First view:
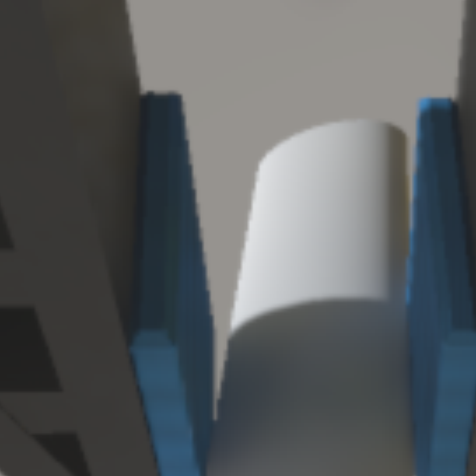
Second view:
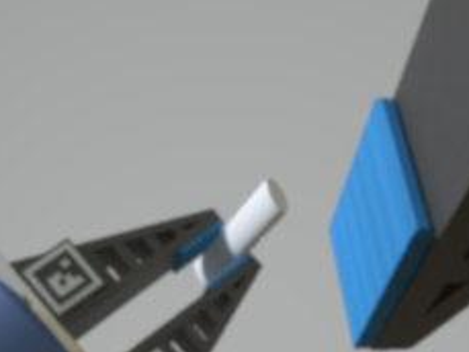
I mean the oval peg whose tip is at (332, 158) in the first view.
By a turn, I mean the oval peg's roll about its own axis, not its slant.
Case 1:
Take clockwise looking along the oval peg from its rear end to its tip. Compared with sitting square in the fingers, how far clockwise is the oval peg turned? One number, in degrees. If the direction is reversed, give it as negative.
-18.4
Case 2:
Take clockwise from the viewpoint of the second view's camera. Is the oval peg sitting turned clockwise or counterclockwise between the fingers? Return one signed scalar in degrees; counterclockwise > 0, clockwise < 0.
-18.4
